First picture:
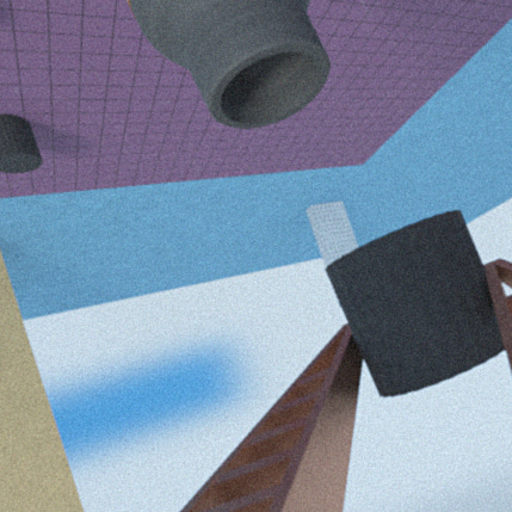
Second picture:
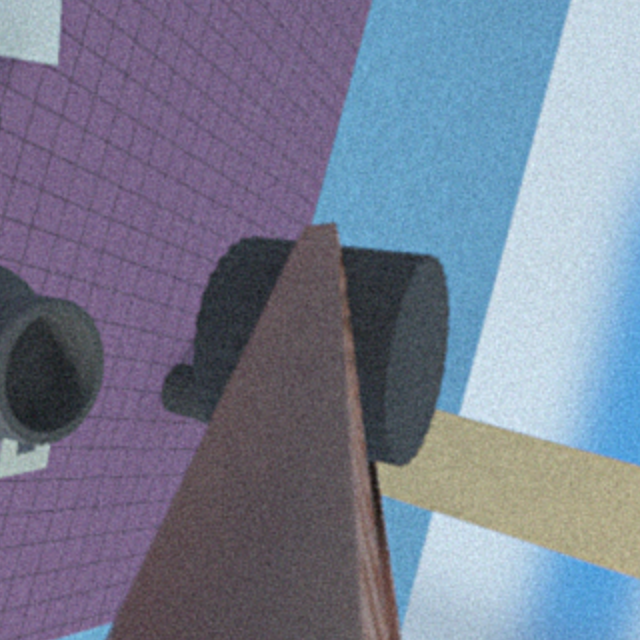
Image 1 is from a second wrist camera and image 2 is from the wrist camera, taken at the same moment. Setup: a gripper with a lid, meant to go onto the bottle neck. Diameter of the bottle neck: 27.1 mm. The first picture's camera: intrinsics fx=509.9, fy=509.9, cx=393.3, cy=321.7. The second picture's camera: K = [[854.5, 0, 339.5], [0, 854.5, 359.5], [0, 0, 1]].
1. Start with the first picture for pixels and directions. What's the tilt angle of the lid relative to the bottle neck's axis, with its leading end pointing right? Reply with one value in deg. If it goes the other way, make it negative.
3.2
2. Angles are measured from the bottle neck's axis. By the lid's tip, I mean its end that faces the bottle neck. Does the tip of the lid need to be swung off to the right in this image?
No.
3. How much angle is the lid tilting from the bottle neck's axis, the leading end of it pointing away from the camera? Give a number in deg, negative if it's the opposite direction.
-4.9
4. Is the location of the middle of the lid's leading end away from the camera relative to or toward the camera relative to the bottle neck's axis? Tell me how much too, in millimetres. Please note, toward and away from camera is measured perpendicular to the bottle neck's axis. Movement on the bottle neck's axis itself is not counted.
8.5 mm away
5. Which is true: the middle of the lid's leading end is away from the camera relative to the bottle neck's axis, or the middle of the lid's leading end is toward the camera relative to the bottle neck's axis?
away
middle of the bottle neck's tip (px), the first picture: (272, 90)
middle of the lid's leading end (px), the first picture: (392, 241)
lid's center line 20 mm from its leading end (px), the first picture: (428, 324)
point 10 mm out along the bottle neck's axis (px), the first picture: (293, 133)
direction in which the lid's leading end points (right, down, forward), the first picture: [-0.39, -0.92, -0.04]
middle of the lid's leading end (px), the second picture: (244, 334)
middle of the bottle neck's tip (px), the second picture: (54, 372)
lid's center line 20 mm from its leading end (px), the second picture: (358, 352)
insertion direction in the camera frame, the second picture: [-0.88, -0.14, 0.45]
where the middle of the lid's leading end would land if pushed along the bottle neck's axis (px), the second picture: (72, 308)
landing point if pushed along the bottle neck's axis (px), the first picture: (318, 90)
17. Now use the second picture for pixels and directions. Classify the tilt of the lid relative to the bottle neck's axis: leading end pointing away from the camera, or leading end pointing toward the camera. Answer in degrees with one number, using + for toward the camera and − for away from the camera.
5.8
